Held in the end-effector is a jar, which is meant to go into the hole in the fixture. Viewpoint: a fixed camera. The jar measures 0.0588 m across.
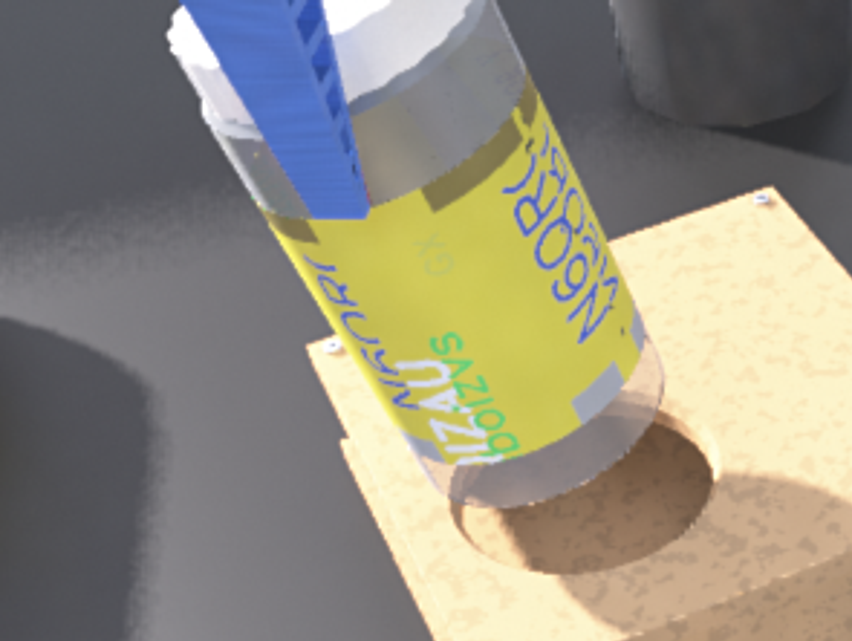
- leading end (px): (546, 420)
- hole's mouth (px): (584, 477)
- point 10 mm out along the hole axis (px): (577, 445)
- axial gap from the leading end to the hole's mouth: 19.6 mm
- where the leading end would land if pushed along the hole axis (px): (561, 485)
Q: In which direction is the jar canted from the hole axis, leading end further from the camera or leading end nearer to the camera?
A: nearer
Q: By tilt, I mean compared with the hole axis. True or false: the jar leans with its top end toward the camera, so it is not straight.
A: False
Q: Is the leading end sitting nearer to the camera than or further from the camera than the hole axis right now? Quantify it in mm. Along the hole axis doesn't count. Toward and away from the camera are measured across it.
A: 1.0 mm nearer
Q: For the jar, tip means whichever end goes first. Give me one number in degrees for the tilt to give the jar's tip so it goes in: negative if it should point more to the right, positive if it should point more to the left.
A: +12°
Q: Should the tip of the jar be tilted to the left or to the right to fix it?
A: The tip should be tilted to the left.
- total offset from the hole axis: 5.7 mm
